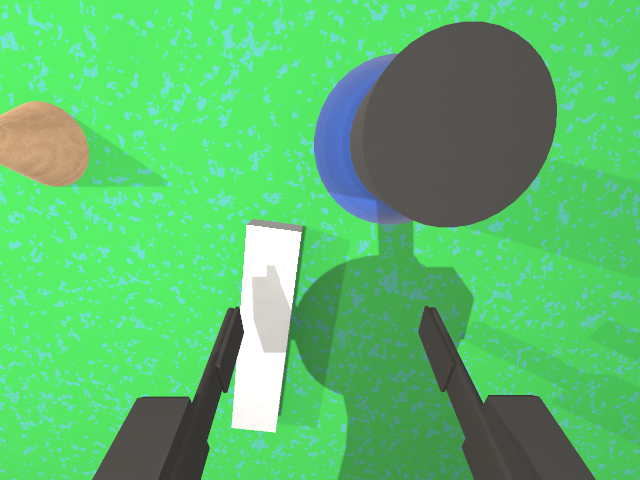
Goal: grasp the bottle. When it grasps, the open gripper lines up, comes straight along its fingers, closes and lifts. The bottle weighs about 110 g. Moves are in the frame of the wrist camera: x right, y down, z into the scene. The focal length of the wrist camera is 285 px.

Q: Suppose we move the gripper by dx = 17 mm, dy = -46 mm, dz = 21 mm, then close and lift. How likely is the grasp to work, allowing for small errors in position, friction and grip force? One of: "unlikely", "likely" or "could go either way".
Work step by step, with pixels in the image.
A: Open fingertips: (292, 206) and (442, 206)
Their height above the table: 34 mm
Way in: clear.
The fingers overlap it by 15 mm from their tips.
They meet a corner or a slope.
That's too steep for friction to hold.
Answer: unlikely
